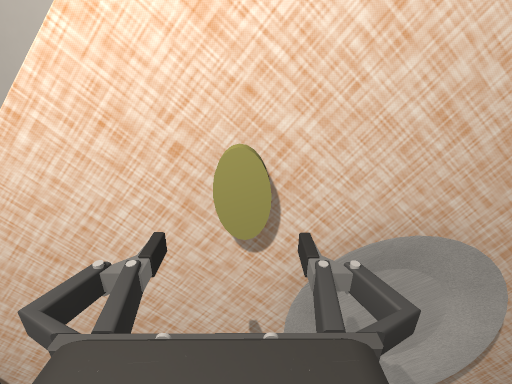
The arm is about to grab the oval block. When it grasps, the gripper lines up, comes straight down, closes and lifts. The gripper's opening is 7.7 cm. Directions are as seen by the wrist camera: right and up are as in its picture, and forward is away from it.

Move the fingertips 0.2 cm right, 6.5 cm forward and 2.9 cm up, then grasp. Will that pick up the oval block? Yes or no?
Yes
